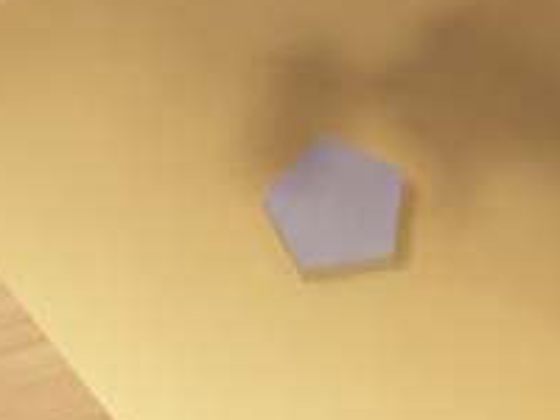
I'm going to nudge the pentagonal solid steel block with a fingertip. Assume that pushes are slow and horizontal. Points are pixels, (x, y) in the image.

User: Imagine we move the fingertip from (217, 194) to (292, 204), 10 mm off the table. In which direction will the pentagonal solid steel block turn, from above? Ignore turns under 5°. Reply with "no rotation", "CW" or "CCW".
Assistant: no rotation
